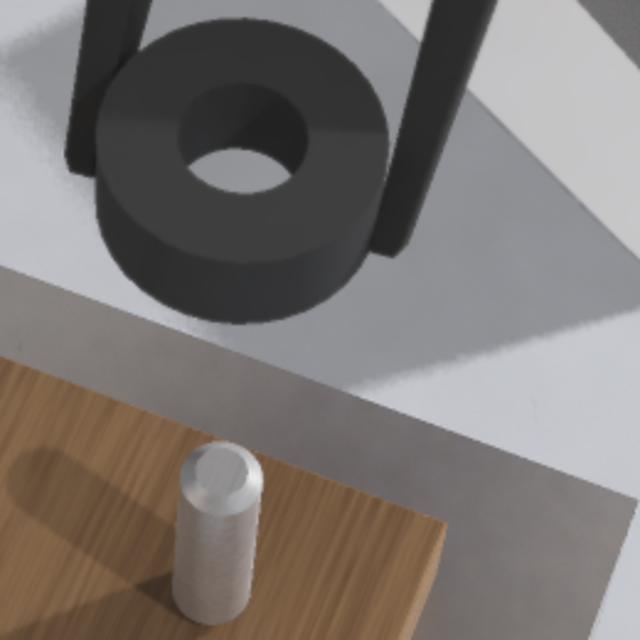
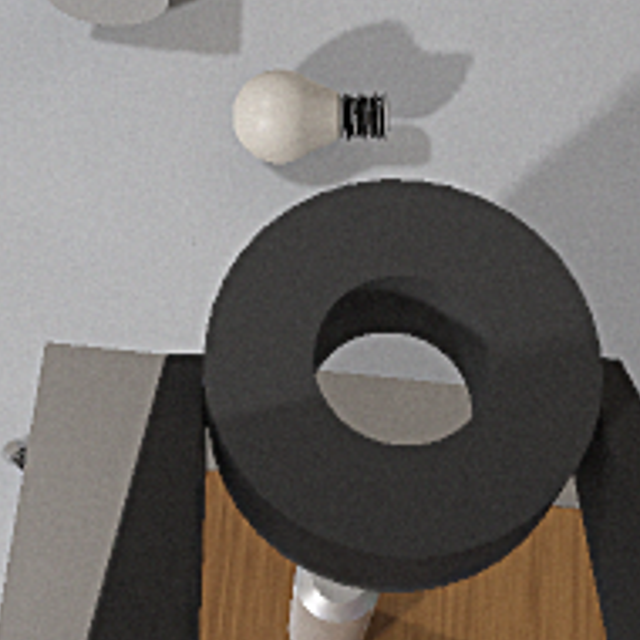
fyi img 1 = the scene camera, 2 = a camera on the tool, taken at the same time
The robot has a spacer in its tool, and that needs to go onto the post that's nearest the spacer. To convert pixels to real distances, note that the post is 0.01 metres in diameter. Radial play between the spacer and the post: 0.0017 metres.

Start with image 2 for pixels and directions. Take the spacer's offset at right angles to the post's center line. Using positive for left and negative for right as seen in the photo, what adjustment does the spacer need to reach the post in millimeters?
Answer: +1 mm

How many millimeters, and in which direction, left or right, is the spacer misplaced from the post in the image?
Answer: 1 mm, right
